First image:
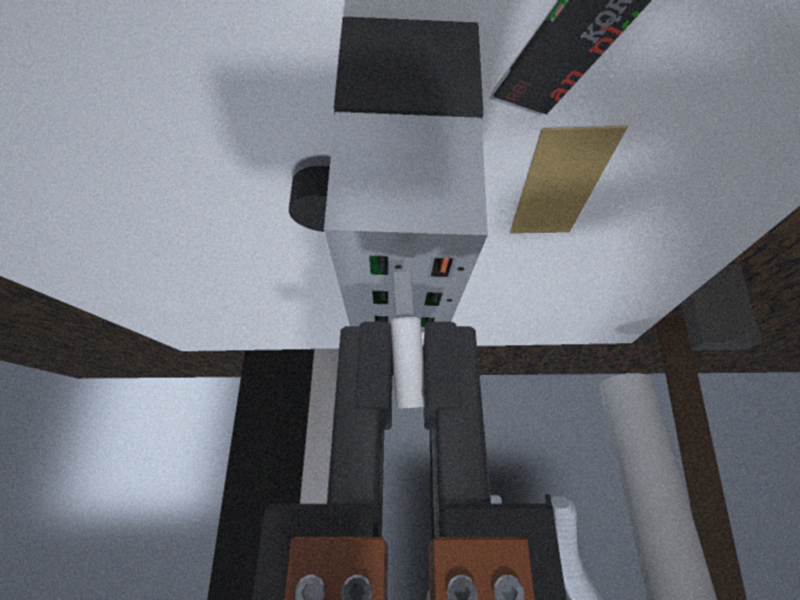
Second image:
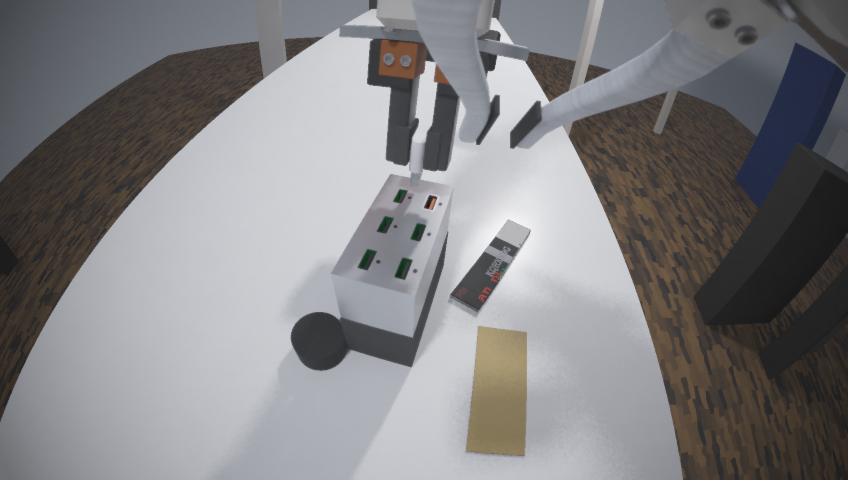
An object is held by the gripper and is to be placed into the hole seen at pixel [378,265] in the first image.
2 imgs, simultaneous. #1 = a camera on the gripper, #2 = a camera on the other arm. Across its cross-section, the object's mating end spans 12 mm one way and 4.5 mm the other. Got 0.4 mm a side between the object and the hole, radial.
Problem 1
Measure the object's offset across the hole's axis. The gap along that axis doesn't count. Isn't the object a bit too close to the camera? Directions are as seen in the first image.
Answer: Yes

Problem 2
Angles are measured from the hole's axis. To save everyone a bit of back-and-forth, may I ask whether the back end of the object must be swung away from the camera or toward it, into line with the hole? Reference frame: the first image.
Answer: Toward

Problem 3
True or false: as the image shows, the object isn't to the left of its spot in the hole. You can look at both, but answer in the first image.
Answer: True

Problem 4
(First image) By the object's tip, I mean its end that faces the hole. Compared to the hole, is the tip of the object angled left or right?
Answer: Left.

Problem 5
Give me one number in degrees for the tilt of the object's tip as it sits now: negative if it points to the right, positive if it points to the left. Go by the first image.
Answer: +5.3°

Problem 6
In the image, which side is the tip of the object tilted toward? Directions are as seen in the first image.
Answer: Left
